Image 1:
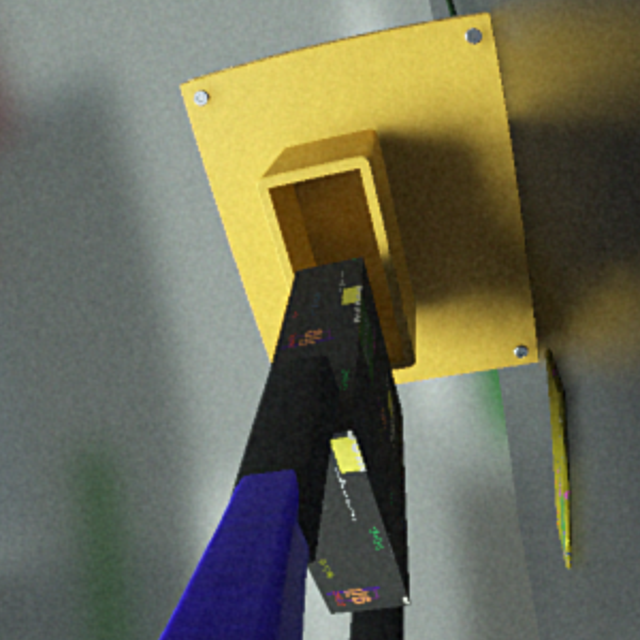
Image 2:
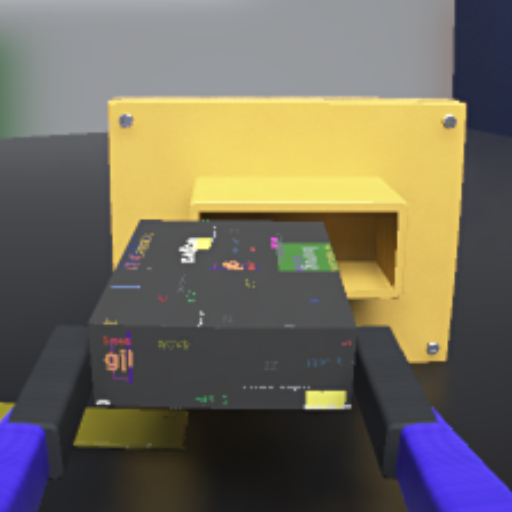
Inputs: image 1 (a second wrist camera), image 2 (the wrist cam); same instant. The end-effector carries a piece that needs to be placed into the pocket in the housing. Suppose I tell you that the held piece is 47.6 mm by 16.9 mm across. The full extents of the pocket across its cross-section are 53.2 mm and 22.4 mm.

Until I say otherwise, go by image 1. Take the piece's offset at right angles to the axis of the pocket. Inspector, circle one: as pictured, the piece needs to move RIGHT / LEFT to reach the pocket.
Left
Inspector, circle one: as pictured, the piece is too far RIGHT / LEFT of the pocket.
Right
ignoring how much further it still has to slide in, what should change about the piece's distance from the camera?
make it closer
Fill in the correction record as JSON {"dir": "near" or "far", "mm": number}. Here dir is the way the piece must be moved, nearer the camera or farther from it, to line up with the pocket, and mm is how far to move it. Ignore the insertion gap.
{"dir": "near", "mm": 17.0}
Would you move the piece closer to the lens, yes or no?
Yes
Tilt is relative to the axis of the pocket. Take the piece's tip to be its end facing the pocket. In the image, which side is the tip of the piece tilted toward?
Left
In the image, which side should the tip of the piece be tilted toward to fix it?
Right
